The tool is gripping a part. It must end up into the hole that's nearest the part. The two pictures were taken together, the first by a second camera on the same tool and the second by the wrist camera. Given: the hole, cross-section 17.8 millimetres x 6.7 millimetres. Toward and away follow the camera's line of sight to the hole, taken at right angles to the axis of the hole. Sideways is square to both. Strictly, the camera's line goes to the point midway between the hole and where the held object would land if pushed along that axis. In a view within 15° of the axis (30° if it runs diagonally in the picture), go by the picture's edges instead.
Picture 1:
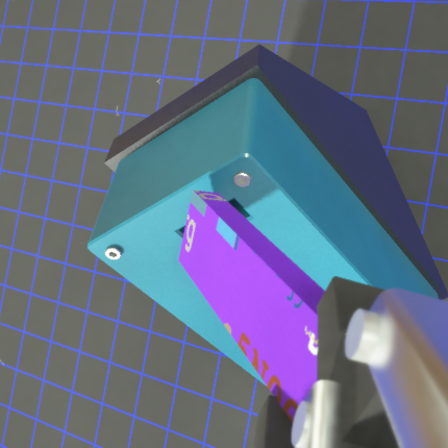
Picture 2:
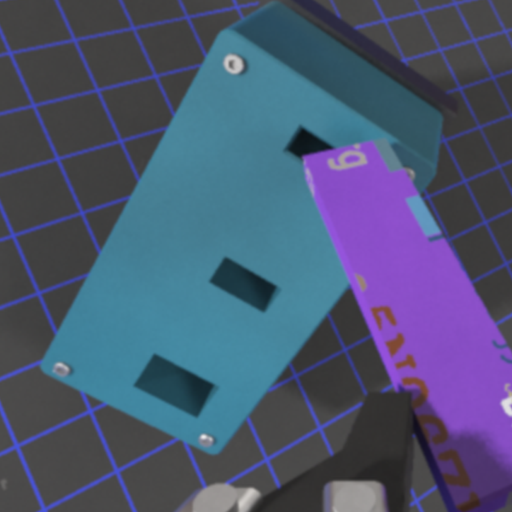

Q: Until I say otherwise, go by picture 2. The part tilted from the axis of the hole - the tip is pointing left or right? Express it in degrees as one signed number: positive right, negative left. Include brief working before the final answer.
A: Tip at (345, 156)
50 mm back along its center line: (444, 353)
If it were straight, that would be at (279, 297)
The difference has a component of 181.3 px right
At about 6.82 px/mm, that's 181.3 / 6.82 = 26.6 mm
Its back end leans asin(26.6 / 50) = 32° that way, so its tip points left
Answer: -32
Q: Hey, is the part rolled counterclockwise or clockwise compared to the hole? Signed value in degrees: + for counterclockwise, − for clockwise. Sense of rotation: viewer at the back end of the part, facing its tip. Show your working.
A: Across its tip, its midline runs from (306, 165) to (381, 147)
Matched to the hole, that would run from (312, 145) to (375, 166)
So it's rolled about 35° counterclockwise
Answer: 35
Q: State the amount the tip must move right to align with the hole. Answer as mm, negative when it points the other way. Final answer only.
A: -2.4
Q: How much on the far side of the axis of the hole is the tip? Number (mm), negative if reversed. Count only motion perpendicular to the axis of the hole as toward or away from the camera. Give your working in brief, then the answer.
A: Picture 2: tip at (345, 156), hole at (329, 162)
Picture 1: tip at (197, 225), hole at (214, 224)
Let g be the gap along the axis, d the offset away from picture 2's camera, and s the offset to the right in picture 2
s ≈ 2.4 mm
In picture 2 it looks -2.6 mm out along the axis: 0.44 g + 0.9 d - 0.02 s = -2.6
In picture 1 it looks 0.8 mm out along the axis: 0.68 g + 0.43 d - 0.59 s = 0.8
Solving: g = 7.3 mm, d = -6.4 mm
Answer: -6.4
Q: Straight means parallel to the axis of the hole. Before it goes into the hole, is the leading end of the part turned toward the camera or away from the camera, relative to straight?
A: toward
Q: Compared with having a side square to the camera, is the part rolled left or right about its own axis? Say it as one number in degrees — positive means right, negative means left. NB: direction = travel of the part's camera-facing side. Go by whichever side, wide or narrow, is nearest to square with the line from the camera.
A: 17
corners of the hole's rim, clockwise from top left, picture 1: (177, 231), (233, 200), (250, 217), (195, 247)
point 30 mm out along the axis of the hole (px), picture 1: (198, 320)
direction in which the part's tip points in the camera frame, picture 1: [-0.47, -0.31, 0.83]
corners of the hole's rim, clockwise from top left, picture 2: (301, 127), (371, 173), (355, 195), (286, 151)
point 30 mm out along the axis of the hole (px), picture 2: (295, 228)
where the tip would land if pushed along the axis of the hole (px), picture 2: (351, 143)
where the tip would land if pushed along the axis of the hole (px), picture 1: (201, 205)
